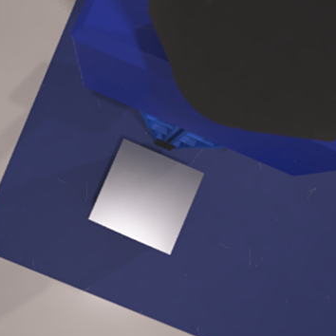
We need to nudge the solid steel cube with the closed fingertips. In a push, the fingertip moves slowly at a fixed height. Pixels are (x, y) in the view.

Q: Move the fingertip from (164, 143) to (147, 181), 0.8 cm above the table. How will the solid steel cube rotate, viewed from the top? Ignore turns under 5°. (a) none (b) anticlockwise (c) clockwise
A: a
